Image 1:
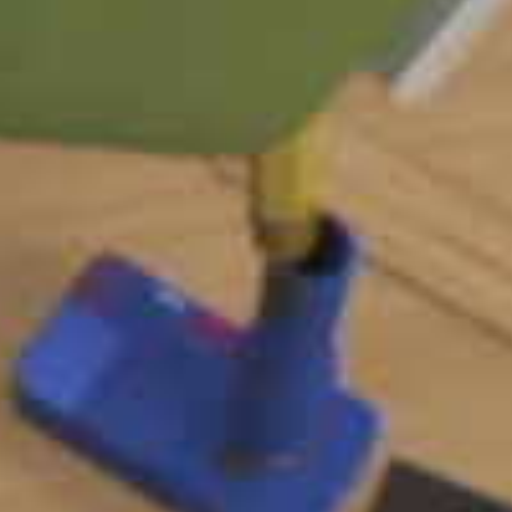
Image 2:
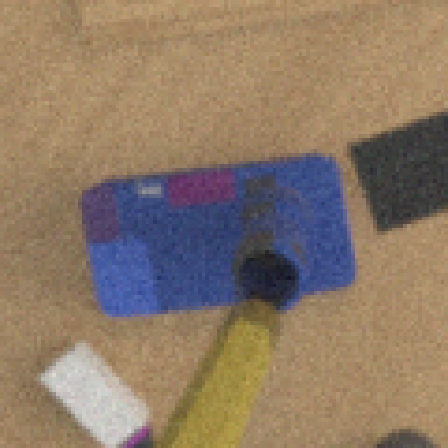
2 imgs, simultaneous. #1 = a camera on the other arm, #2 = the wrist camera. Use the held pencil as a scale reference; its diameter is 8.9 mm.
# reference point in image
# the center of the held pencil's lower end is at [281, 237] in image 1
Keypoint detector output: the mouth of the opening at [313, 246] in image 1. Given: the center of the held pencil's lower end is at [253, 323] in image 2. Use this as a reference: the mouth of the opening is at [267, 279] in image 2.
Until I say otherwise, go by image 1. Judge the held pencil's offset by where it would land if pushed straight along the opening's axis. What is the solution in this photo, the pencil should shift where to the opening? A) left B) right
B

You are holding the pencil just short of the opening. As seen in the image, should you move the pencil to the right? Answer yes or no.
Yes

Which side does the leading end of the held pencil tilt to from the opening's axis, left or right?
Right

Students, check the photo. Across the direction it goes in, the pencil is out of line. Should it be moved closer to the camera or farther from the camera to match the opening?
Farther

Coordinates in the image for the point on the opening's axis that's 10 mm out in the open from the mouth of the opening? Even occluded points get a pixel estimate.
[321, 213]

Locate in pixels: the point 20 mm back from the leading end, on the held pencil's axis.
[280, 162]

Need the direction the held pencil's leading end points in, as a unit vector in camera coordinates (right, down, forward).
[0.08, 0.49, 0.87]

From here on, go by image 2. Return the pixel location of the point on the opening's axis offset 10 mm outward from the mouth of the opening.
[266, 292]

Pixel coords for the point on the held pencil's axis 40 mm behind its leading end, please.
[212, 413]

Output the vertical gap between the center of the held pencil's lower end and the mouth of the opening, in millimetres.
8.1 mm

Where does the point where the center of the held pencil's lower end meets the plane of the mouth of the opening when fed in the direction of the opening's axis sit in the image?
[255, 312]

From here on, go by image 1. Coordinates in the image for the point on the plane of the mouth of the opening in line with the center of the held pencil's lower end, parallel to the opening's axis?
[276, 264]

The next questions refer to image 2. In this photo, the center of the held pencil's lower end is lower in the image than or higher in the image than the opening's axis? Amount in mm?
Lower, 5.9 mm

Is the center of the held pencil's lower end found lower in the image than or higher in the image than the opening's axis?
Lower

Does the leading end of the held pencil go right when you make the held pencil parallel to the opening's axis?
No

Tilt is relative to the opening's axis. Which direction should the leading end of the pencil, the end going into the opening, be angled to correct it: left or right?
left
